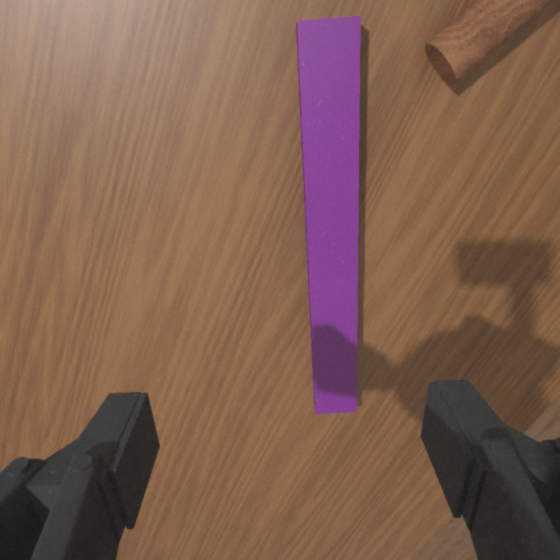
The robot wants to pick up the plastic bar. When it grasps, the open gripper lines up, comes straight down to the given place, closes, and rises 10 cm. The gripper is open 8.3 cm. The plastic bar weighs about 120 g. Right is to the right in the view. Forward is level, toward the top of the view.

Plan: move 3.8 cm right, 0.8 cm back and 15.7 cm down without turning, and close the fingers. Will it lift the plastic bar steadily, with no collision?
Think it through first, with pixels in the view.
Open fingertips: (276, 252) and (402, 247)
Their height above the table: 0.6 cm
Way in: clear.
The fingers overlap it by 0.9 cm from their tips.
Width at the pads: 3.1 cm
Once gripped, the pads press on it head-on.
Weight: about 120 g
Center of mass: (331, 253), 0.2 cm horizontally from the middle of where it's gripped
The pads can hold that.
Answer: Yes.
